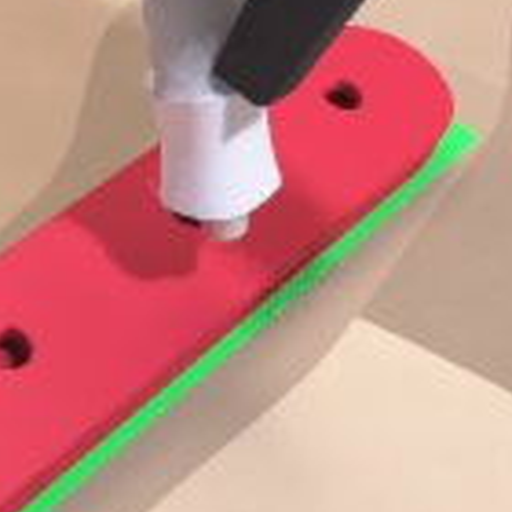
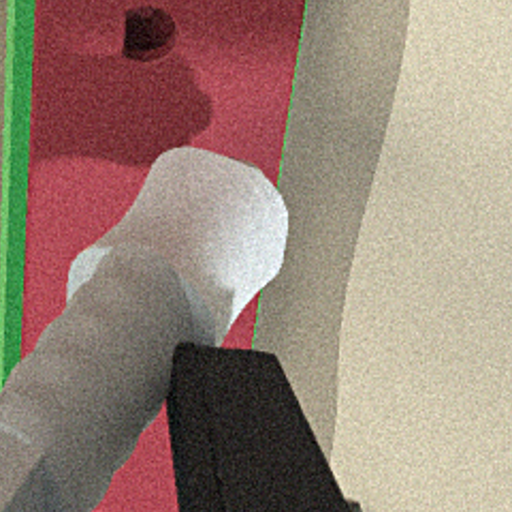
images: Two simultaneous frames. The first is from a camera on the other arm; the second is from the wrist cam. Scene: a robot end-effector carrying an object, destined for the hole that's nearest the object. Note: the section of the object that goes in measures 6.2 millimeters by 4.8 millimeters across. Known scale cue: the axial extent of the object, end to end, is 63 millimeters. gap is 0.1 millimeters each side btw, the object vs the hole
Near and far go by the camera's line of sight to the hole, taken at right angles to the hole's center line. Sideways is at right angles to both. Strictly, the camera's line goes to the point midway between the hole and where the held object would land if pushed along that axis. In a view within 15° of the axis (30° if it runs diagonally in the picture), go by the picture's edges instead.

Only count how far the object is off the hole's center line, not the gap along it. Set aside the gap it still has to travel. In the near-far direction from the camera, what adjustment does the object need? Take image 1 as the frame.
Move it farther from the camera.
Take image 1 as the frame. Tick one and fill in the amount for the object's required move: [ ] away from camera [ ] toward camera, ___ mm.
Away from camera, 11.6 mm
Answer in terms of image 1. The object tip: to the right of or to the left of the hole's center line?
right
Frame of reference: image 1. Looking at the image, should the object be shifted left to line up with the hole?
Yes
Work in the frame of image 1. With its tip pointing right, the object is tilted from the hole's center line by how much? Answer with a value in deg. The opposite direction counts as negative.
27
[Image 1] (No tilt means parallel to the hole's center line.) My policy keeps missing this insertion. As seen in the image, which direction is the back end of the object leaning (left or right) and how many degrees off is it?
Left, 27 degrees
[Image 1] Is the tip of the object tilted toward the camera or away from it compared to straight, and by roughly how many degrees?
Toward the camera, 11°
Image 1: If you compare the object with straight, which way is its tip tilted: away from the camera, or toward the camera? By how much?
Toward the camera, 11 degrees
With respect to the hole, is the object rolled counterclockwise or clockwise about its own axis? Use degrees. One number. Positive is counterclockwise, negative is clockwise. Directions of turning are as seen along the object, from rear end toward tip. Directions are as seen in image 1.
0
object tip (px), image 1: (224, 228)
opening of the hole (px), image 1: (191, 207)
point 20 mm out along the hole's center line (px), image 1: (237, 109)
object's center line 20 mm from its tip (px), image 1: (209, 88)
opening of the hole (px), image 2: (145, 36)
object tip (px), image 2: (239, 183)
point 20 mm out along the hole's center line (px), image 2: (160, 158)
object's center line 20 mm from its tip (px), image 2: (149, 307)
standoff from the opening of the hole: 11.3 mm
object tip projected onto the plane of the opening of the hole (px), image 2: (225, 114)
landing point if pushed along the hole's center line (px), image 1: (198, 280)
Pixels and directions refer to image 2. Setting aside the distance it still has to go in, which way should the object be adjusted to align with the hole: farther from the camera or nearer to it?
Nearer
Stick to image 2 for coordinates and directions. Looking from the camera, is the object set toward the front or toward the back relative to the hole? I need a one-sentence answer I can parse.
It is set toward the back.
